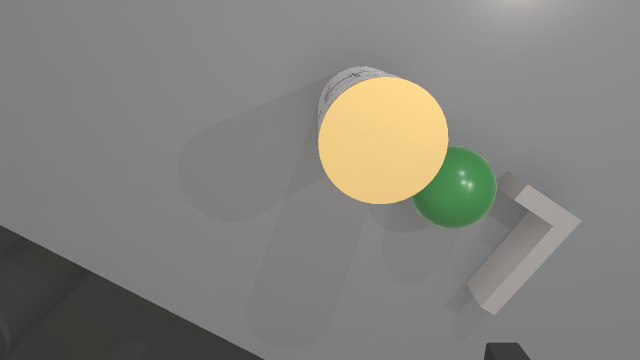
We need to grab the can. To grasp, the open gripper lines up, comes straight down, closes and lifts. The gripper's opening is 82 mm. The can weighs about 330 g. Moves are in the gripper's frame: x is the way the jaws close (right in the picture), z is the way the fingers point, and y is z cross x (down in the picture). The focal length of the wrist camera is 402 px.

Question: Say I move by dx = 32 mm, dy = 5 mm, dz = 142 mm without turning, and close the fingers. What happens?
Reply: It slips out as the fingers close.

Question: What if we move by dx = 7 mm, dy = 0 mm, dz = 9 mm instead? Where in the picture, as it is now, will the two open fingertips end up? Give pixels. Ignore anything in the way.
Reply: (190, 333) and (496, 333)
